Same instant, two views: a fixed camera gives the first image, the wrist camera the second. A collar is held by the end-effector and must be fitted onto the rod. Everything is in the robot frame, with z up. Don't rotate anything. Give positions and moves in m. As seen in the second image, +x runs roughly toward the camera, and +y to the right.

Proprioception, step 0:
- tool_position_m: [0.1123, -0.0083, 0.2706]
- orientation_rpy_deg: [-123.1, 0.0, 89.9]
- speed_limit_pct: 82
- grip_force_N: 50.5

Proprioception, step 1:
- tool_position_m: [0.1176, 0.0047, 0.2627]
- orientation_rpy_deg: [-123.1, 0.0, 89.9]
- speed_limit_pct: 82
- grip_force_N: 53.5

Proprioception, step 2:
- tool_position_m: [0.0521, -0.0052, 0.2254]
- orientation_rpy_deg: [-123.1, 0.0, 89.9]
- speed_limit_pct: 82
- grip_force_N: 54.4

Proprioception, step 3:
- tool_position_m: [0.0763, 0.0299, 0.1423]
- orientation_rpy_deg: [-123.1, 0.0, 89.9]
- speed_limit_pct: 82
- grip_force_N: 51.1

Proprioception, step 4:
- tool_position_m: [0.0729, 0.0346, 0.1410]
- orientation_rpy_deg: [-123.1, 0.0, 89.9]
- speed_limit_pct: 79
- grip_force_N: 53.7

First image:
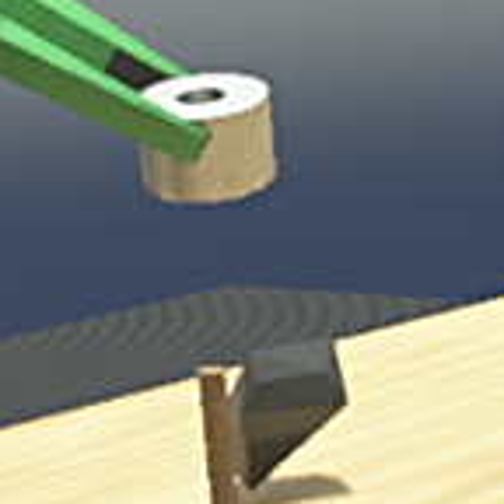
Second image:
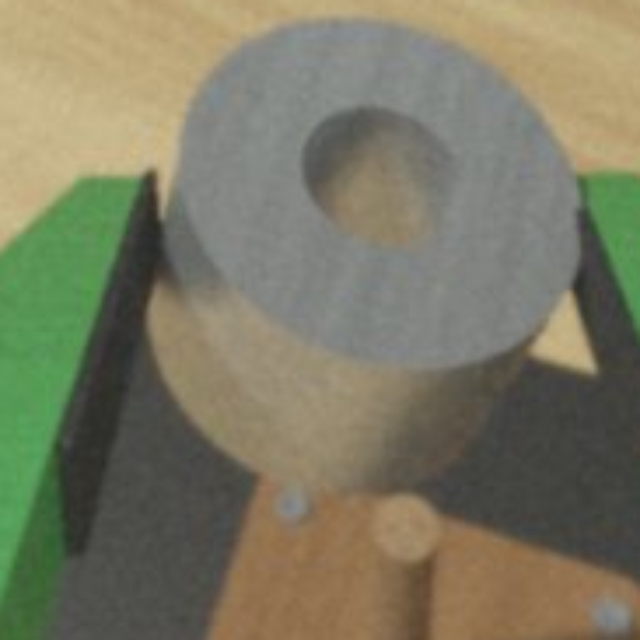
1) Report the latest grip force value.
53.7 N
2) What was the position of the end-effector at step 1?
[0.1176, 0.0047, 0.2627]
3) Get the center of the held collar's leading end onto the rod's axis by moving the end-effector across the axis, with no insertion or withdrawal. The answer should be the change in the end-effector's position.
[0.0019, 0.0063, 0.0000]
